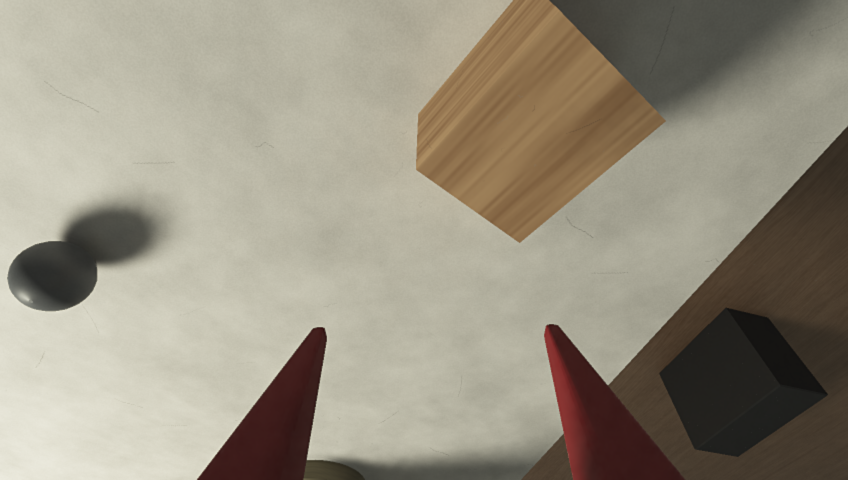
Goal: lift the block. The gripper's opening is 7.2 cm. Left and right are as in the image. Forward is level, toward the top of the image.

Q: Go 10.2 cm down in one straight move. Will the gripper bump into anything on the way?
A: Yes
